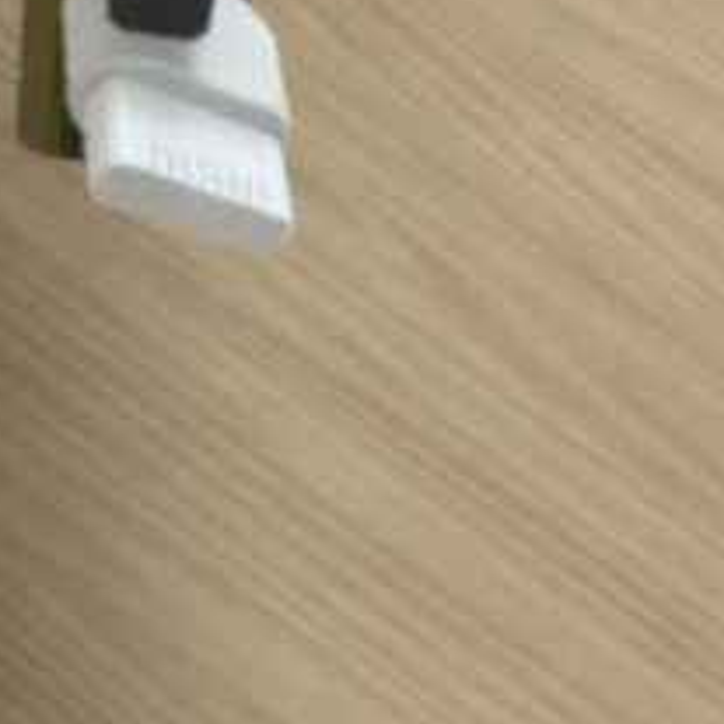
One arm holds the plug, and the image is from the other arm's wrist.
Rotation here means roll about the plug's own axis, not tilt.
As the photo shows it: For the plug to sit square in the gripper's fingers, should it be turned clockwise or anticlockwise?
anticlockwise
